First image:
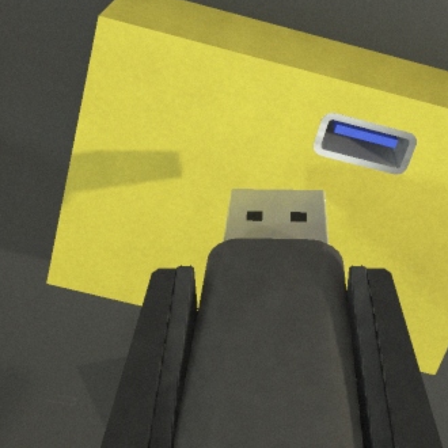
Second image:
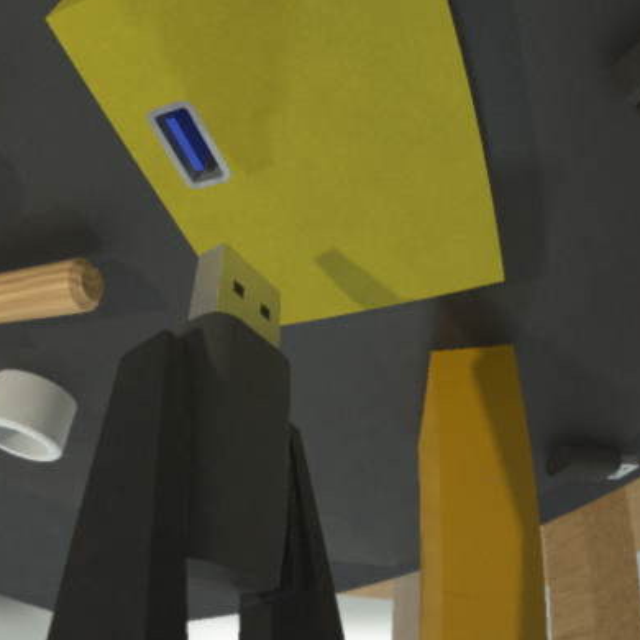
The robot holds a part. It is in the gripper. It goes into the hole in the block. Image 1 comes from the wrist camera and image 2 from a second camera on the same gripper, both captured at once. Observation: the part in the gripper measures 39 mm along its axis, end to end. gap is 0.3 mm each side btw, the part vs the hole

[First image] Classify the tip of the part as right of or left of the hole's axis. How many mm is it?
Left, 13 mm
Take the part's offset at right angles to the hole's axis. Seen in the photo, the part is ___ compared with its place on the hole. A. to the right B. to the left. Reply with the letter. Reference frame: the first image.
B
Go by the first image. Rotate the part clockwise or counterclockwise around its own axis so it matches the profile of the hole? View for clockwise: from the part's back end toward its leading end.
Clockwise
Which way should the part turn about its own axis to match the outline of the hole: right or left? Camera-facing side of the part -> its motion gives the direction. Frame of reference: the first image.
Right
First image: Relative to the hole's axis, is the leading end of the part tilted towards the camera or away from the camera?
Towards
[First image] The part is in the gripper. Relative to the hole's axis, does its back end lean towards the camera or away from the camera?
Away
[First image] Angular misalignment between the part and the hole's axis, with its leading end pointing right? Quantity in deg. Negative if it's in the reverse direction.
+1
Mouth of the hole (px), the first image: (365, 144)
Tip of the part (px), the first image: (277, 202)
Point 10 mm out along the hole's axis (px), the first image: (374, 179)
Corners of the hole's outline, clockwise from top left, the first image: (329, 118), (410, 139), (399, 168), (319, 148)
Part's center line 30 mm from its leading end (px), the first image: (269, 420)
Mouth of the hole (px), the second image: (189, 147)
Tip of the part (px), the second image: (241, 274)
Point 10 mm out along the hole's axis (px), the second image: (175, 193)
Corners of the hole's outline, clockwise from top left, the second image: (153, 116), (185, 106), (224, 175), (193, 184)
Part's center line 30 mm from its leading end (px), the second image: (219, 490)
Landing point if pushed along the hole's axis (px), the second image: (252, 201)
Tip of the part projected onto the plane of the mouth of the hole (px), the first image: (278, 149)
